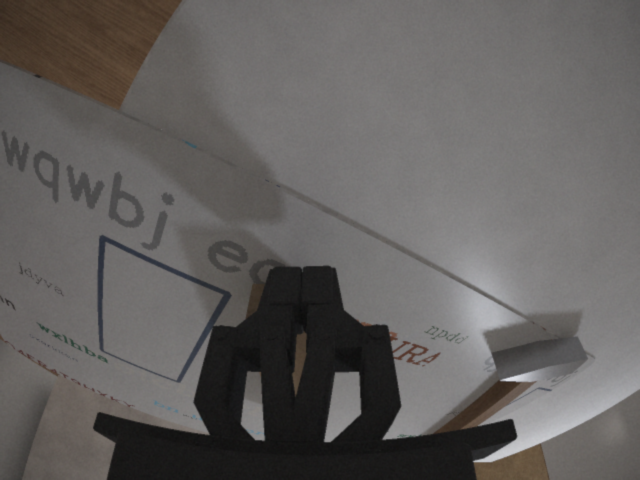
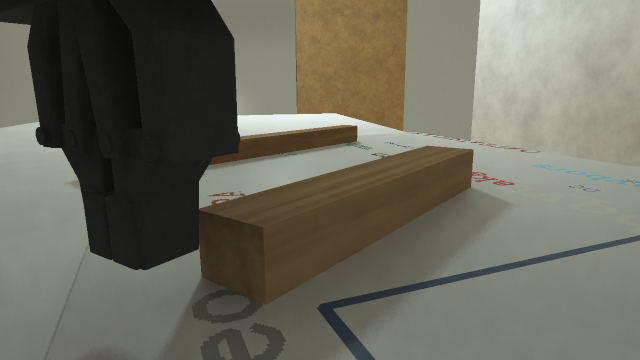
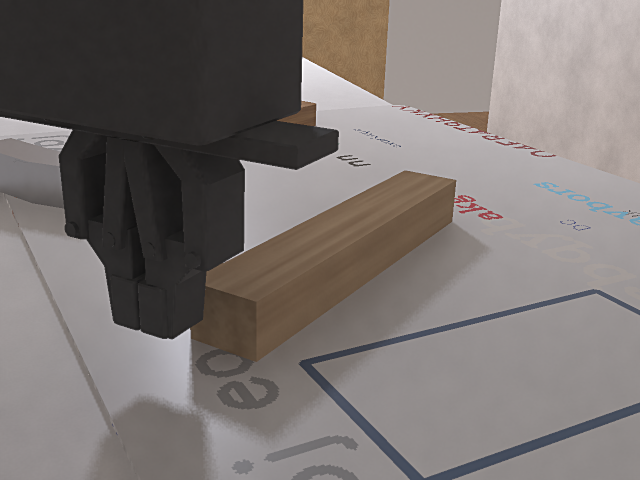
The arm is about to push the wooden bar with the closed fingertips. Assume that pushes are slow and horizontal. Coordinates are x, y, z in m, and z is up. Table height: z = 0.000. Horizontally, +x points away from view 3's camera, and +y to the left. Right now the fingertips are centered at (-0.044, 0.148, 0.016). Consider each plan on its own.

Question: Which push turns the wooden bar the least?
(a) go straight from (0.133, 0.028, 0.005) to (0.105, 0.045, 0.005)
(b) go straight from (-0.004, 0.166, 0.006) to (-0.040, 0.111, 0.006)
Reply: (a)

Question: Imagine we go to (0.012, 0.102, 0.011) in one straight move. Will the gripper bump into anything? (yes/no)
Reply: yes

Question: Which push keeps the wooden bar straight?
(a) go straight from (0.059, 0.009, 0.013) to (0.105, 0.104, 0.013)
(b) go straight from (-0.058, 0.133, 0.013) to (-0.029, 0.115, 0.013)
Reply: (b)

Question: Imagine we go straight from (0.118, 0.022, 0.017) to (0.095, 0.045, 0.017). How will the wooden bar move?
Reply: It slides along with almost no turn.

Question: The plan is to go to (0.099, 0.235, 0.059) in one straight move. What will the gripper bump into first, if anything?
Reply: Nothing

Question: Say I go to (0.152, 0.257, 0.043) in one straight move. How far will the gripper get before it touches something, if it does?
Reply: All the way

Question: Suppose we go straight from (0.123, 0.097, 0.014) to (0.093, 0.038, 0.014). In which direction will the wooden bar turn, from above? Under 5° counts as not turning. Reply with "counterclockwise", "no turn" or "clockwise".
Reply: clockwise

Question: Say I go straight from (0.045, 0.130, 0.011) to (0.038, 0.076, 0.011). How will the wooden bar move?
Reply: It slides along with almost no turn.

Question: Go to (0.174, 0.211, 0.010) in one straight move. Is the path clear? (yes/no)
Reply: no

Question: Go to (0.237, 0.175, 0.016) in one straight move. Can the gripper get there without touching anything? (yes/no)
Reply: no
